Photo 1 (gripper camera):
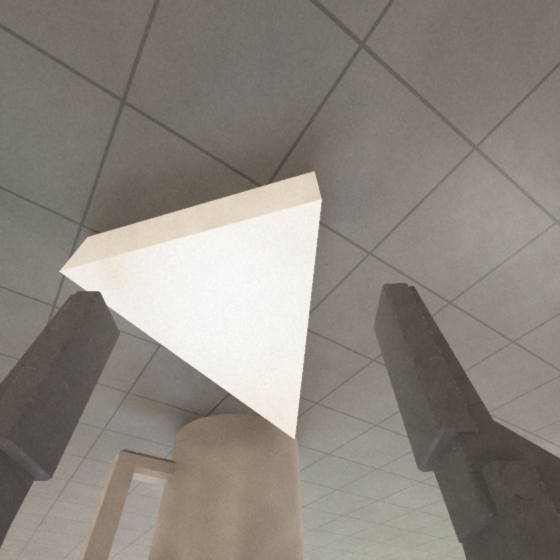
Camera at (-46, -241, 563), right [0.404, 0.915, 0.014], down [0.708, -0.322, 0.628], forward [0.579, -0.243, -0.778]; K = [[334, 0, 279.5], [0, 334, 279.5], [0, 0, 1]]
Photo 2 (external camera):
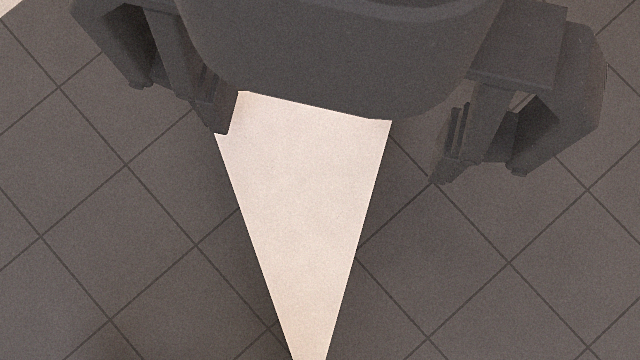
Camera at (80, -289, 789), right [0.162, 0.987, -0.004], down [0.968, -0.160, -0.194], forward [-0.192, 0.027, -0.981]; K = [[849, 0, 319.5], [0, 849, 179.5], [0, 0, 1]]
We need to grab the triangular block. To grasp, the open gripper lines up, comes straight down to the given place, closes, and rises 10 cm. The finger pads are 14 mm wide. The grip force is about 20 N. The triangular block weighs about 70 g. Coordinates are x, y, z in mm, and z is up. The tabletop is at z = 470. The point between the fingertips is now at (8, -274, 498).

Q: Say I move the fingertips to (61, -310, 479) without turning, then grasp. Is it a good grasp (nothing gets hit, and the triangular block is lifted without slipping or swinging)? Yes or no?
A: Yes
